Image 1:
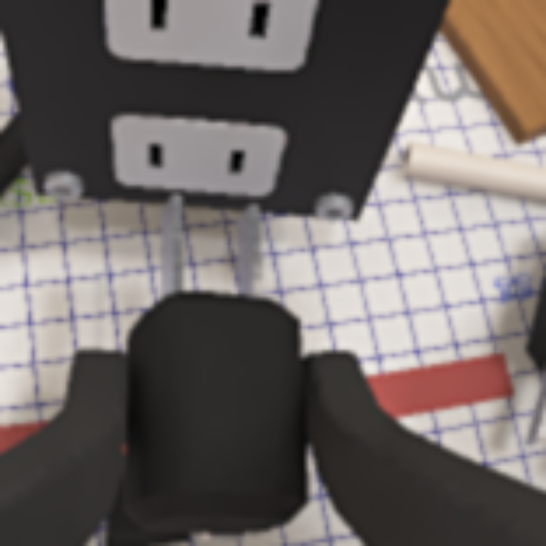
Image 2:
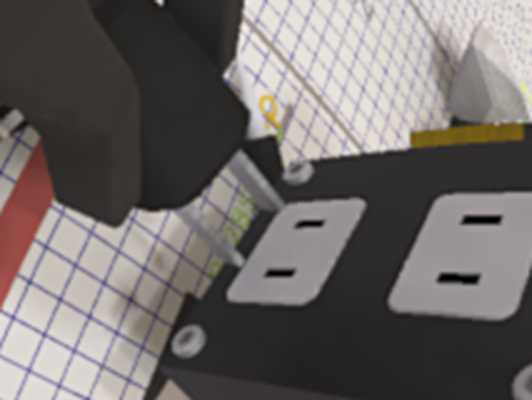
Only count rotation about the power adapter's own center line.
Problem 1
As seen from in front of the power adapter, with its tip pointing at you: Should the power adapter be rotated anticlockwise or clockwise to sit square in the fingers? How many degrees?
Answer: clockwise, 15°

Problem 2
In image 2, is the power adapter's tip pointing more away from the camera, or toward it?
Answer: away

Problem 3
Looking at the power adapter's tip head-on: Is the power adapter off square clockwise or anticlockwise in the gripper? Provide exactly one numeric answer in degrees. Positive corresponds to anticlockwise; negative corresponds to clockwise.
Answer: 15
